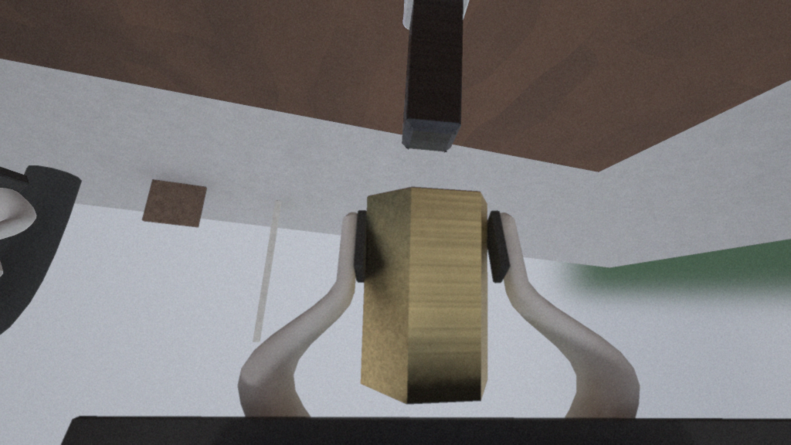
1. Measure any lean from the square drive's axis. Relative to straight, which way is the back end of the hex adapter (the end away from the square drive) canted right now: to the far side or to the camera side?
Far side

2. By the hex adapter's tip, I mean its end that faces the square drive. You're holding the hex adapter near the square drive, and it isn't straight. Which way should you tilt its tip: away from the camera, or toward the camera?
away

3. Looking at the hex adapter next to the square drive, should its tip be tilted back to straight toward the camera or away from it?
Its tip should be tilted back away from the camera.

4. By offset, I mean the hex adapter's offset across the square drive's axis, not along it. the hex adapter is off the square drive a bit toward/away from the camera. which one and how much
away, 4.0 mm
